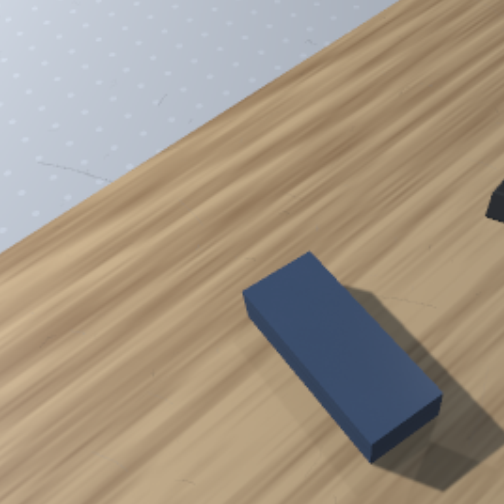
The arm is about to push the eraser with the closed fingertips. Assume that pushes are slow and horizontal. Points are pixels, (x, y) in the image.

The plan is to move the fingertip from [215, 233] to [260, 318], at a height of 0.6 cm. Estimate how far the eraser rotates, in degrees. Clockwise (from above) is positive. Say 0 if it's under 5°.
-7

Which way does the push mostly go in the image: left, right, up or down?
down
